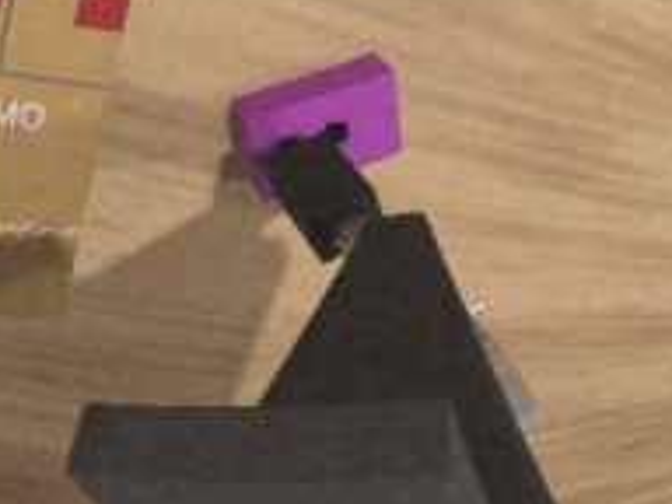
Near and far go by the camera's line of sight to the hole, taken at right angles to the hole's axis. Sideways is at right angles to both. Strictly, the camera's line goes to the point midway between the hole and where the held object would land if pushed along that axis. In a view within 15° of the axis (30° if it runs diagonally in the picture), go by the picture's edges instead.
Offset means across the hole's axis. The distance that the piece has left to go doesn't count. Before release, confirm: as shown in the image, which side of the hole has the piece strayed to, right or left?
Left
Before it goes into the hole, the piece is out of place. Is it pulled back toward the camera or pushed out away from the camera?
Pulled back
